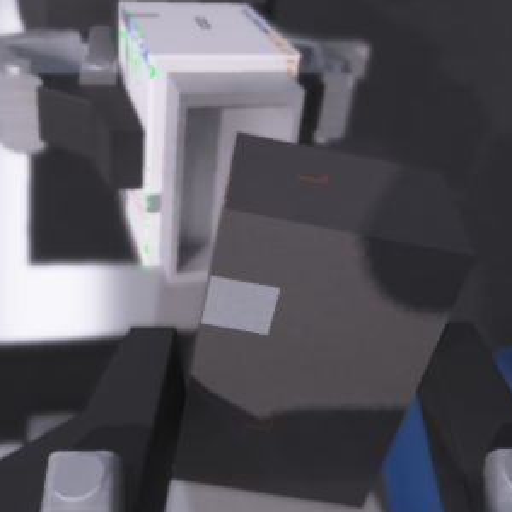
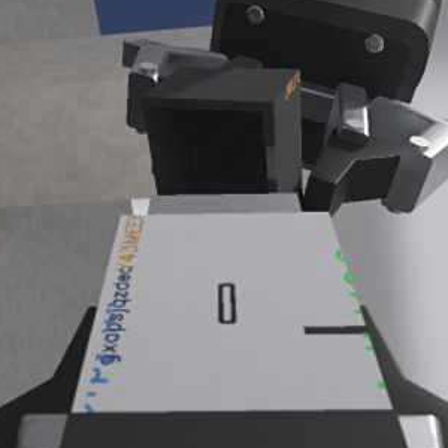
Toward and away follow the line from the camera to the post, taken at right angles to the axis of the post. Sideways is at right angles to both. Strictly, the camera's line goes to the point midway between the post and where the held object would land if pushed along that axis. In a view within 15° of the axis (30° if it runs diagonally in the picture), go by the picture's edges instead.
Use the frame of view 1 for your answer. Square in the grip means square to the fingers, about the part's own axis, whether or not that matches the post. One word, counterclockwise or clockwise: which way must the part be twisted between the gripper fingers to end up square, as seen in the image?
counterclockwise
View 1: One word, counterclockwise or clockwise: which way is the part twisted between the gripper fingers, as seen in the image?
clockwise
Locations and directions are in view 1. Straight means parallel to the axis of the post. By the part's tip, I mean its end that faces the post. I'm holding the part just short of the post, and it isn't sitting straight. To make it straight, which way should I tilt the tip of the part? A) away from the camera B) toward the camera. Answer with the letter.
B
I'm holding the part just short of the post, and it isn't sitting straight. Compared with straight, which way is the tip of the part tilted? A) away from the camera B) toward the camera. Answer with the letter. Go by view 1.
A
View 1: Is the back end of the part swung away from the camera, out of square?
No
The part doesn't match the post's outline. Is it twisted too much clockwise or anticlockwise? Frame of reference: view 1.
clockwise
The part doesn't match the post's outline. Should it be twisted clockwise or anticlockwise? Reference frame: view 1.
anticlockwise
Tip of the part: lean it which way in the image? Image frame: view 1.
Left
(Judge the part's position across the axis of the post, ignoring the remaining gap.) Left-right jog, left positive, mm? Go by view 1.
1.9 mm
